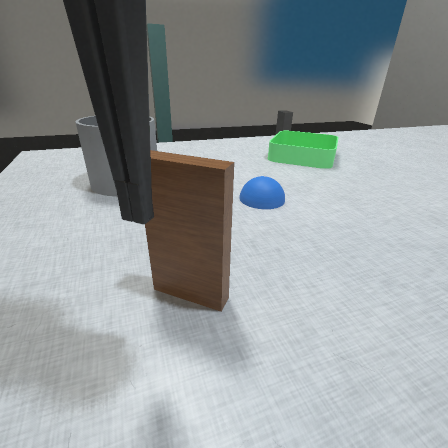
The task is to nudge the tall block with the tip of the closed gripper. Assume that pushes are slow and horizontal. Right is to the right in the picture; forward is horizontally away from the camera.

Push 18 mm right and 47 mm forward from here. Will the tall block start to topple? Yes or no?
Yes
